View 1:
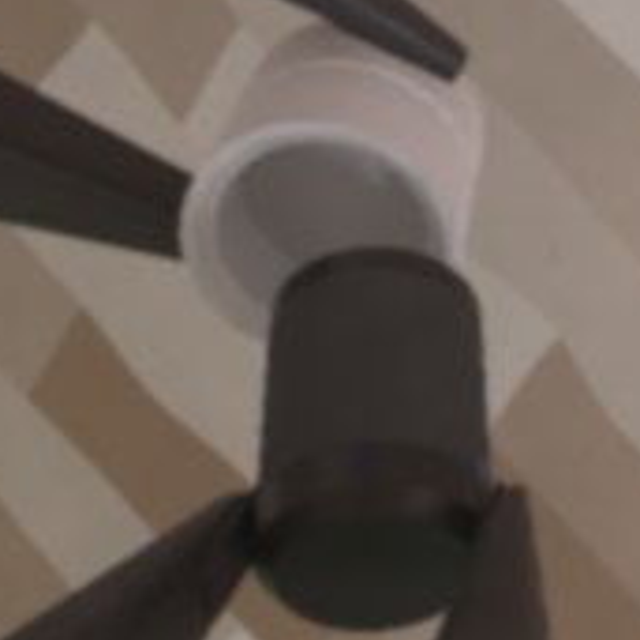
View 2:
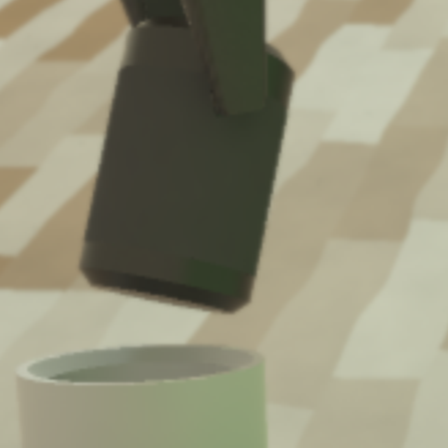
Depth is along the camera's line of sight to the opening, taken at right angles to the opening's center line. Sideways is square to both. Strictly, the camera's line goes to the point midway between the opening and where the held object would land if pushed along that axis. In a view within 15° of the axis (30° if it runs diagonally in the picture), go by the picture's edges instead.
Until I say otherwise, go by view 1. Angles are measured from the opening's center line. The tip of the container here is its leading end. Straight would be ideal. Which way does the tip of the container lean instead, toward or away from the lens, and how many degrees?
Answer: Toward the lens, 12°

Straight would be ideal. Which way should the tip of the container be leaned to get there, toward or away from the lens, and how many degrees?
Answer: Away from the lens, 12°

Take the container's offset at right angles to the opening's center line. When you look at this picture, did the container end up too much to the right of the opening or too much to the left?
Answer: right

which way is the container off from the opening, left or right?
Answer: right

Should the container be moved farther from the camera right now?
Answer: No

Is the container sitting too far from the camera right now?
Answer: Yes

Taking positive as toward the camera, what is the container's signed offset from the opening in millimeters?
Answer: -2 mm

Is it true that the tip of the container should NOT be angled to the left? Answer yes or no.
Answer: yes
